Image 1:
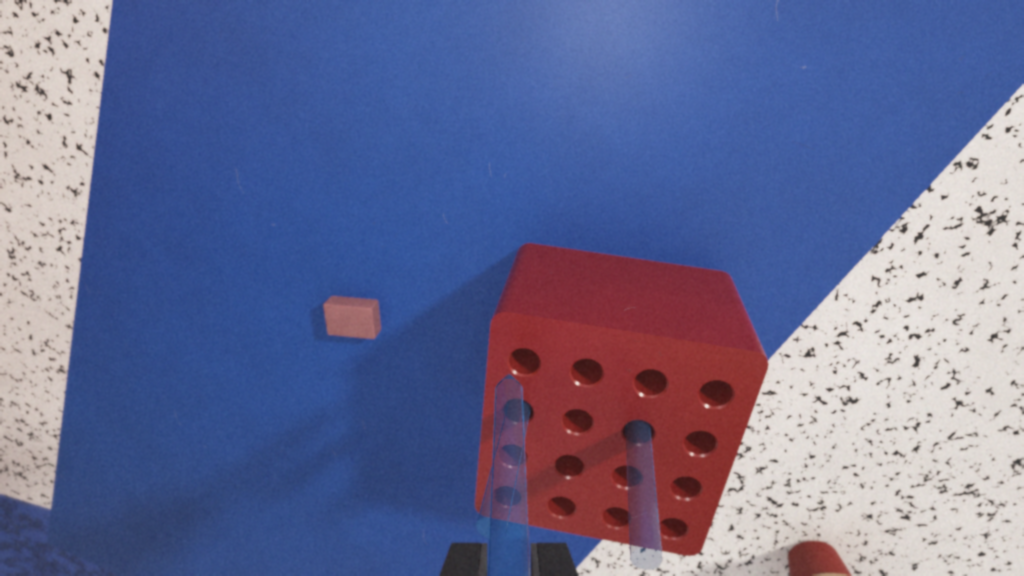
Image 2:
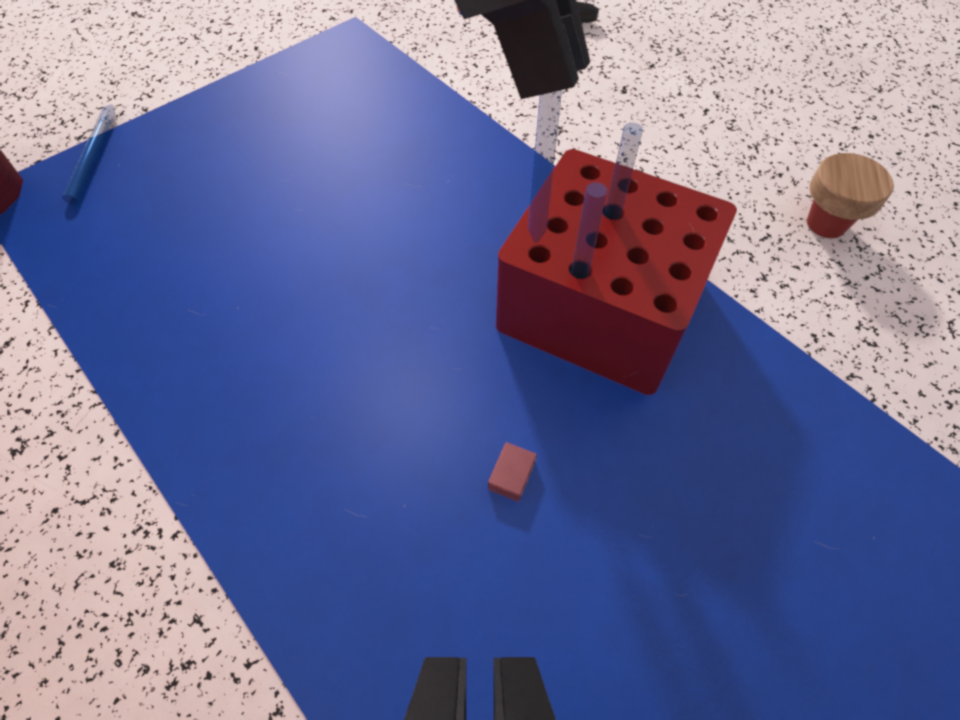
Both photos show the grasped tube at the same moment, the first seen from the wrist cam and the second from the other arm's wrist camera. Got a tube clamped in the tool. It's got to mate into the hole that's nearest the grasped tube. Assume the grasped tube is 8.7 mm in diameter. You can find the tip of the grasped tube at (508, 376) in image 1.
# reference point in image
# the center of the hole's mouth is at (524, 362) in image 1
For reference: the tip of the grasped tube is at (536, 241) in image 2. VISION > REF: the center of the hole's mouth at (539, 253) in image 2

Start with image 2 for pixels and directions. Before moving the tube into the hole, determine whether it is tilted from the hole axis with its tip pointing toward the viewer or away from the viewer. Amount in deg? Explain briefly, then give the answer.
If it were straight, the tube would be seen about 42° from end-on
It's seen about 52° from end-on
Its back end leans 52 - 42 = 10° away from the viewer, so its tip points toward the viewer
Answer: Toward, 10°
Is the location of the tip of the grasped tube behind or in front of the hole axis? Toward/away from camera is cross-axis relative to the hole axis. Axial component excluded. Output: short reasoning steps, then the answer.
Image 2: tip at (536, 241), hole at (539, 253)
Image 1: tip at (508, 376), hole at (524, 362)
Let g be the gap along the axis, d the offset away from image 2's camera, and s the offset to the right in image 2
s ≈ -2.6 mm
In image 2 it looks 5.5 mm out along the axis: 0.66 g + 0.75 d = 5.5
In image 1 it looks 5.7 mm out along the axis: 0.57 g - 0.35 d + 0.74 s = 5.7
Solving: g = 11.6 mm, d = -2.9 mm
Answer: In front
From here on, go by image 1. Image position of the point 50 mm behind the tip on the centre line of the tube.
(508, 487)
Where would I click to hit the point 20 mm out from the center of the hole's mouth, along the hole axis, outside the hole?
(515, 398)
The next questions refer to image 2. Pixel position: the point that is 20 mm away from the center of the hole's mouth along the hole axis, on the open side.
(543, 225)
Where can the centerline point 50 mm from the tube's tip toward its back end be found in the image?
(545, 146)
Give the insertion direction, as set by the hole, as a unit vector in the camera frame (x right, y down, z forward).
[0.00, 0.53, 0.85]
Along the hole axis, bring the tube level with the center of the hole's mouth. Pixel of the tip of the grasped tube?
(534, 257)
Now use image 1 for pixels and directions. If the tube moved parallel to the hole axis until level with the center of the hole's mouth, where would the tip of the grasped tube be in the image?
(514, 357)
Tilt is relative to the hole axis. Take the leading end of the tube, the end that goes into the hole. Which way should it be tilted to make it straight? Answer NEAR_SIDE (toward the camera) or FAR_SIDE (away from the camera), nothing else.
NEAR_SIDE
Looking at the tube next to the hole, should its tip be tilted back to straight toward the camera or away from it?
Its tip should be tilted back toward the camera.
